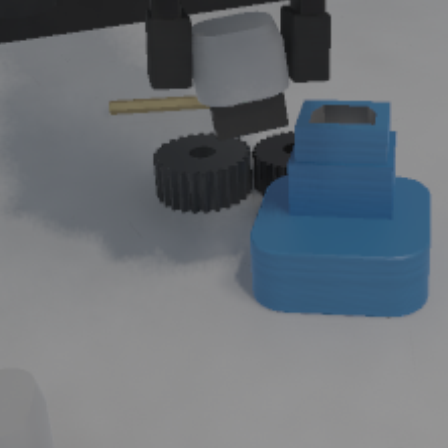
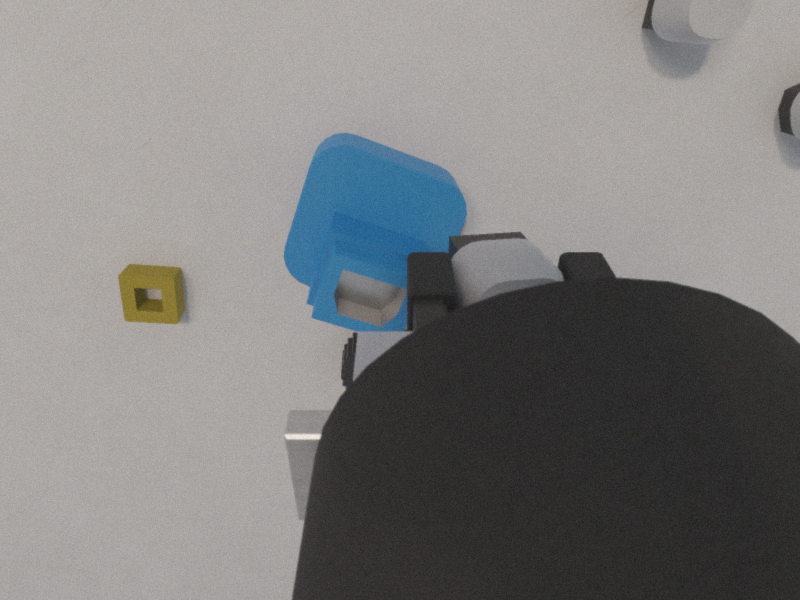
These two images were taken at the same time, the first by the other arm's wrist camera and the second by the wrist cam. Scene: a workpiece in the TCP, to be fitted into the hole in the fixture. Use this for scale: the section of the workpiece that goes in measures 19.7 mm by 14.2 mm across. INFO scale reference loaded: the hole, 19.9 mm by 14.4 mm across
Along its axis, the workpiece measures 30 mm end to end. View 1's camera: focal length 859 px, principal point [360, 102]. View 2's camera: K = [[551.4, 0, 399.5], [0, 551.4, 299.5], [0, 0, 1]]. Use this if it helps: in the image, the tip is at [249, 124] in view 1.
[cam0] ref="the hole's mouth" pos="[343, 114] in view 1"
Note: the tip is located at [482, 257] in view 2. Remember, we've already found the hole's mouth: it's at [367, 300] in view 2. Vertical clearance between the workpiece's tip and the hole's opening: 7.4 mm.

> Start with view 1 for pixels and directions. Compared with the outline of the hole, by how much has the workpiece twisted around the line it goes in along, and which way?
Anticlockwise, 21°.
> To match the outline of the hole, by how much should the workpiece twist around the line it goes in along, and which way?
Clockwise, 21°.
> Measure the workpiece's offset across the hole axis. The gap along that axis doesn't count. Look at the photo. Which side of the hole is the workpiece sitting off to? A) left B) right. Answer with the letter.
A
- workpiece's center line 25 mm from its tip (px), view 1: [234, 39]
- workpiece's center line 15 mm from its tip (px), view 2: [500, 283]
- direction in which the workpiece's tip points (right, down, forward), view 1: [0.11, 0.92, 0.38]
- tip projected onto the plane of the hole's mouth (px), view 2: [477, 247]
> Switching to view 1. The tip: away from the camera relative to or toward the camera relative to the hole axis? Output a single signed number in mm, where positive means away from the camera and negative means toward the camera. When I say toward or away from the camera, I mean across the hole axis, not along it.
-23
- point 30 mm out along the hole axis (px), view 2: [367, 357]
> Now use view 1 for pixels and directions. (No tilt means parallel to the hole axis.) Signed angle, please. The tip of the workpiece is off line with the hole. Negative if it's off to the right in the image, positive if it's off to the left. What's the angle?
-7°
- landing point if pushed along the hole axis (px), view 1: [251, 148]
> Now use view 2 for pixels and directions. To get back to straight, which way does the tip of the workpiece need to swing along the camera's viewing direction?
Away from the camera
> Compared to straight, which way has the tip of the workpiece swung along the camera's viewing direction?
Toward the camera
